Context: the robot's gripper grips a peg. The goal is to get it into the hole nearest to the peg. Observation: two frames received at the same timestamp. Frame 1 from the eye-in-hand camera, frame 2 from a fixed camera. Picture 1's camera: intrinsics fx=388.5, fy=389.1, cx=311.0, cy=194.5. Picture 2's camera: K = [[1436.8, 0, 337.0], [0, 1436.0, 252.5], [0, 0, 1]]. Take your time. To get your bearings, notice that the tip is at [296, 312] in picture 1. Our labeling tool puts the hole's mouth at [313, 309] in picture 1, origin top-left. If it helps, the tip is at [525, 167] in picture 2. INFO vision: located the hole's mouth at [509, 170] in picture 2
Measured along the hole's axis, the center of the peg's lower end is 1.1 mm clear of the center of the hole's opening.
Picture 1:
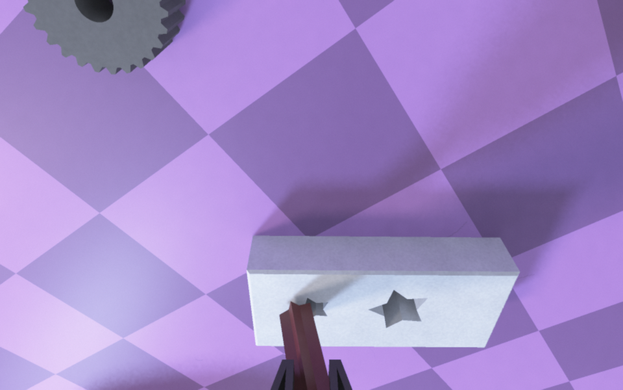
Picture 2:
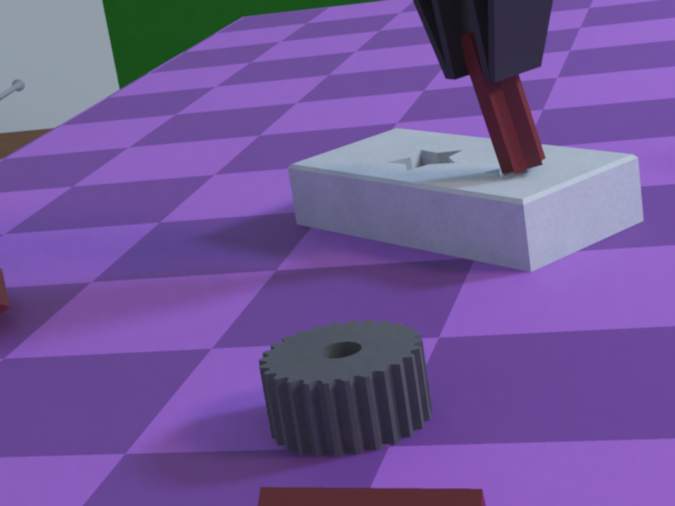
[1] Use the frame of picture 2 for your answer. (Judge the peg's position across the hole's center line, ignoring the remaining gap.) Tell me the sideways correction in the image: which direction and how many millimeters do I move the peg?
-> Left, 3 mm
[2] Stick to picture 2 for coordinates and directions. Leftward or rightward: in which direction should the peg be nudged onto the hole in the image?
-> Leftward
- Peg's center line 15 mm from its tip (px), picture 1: [305, 358]
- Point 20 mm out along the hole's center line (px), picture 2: [497, 71]
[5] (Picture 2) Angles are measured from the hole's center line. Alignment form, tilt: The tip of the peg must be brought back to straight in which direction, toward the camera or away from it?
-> The tip must be brought back 4° away from the camera.
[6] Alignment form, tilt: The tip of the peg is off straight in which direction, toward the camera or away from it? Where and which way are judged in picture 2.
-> The tip is off straight by 4° toward the camera.
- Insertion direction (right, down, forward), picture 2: [0.15, 0.94, 0.30]
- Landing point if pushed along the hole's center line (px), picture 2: [525, 172]
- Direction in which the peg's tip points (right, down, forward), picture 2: [0.33, 0.92, 0.21]
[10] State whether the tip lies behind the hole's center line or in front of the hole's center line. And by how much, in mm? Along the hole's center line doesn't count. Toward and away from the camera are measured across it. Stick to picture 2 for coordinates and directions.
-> 3 mm in front
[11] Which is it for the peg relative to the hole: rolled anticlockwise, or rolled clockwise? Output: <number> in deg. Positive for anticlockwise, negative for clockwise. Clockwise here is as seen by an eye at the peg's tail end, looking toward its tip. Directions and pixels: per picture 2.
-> 1
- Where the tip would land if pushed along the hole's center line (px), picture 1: [296, 308]
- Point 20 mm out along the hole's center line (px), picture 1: [313, 378]
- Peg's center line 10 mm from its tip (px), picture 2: [509, 119]
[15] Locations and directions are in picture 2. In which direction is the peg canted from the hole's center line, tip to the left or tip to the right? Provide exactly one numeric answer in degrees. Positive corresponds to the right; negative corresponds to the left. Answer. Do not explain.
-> 11
